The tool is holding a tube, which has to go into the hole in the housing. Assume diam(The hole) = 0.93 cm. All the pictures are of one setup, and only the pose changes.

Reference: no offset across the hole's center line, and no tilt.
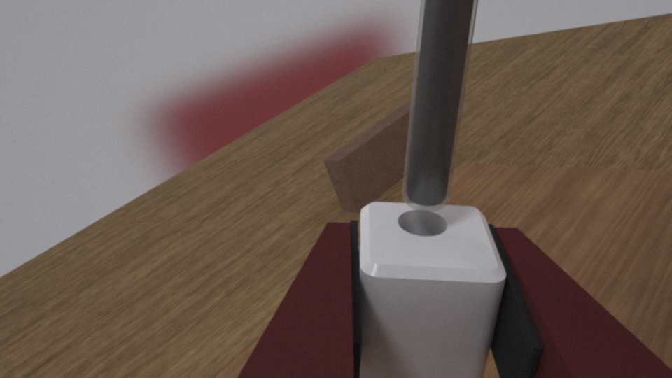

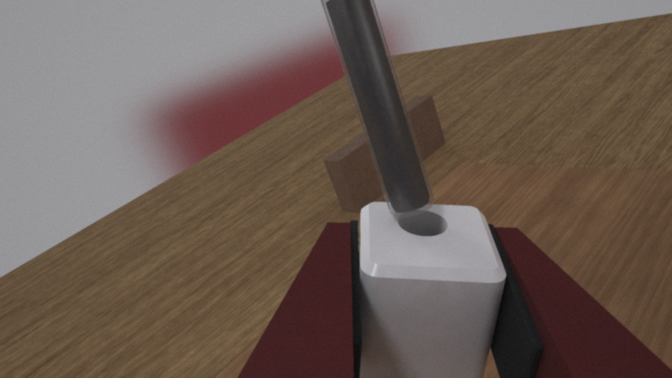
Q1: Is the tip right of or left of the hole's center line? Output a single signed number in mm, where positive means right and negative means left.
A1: -2.0
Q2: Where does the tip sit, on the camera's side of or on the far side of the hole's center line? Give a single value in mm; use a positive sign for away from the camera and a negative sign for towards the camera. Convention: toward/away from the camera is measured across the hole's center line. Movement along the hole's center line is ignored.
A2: 0.1
